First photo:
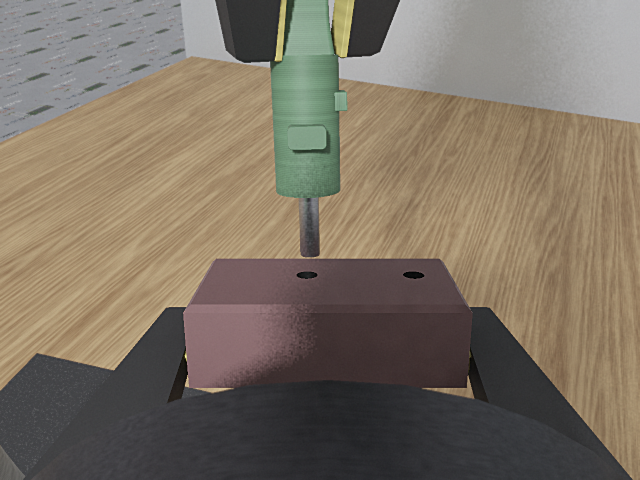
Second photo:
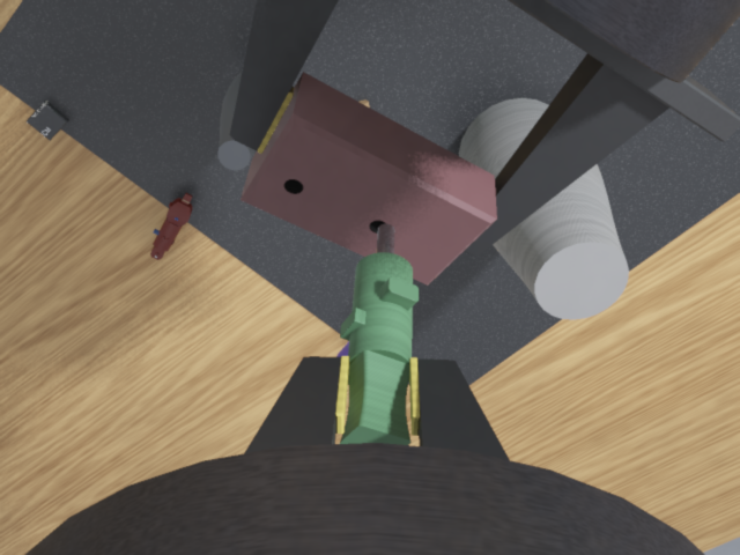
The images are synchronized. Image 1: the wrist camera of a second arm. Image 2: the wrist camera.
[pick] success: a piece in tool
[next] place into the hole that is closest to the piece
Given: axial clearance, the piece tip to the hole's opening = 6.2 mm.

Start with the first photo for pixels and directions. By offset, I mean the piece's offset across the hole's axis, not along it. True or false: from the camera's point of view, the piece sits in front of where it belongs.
True

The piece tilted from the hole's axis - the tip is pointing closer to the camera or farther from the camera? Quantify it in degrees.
farther, 1°

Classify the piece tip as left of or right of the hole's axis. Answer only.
right

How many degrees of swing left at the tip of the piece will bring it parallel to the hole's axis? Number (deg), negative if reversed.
1

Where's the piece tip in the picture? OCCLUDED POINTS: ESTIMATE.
(310, 254)

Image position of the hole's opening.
(306, 275)

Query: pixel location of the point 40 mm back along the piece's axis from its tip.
(303, 28)

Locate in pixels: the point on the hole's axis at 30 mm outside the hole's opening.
(305, 123)

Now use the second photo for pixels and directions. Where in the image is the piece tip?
(386, 229)

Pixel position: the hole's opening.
(378, 226)

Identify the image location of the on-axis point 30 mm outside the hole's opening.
(368, 332)

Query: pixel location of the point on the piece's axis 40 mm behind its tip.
(378, 388)

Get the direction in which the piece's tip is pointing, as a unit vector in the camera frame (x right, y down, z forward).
[0.04, -0.76, 0.65]

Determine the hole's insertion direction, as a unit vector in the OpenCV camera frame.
[0.07, -0.76, 0.65]

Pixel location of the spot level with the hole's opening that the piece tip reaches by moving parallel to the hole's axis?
(388, 210)

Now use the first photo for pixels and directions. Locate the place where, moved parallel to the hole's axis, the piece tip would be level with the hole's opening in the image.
(310, 285)

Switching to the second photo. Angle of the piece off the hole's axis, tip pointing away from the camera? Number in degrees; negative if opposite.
0
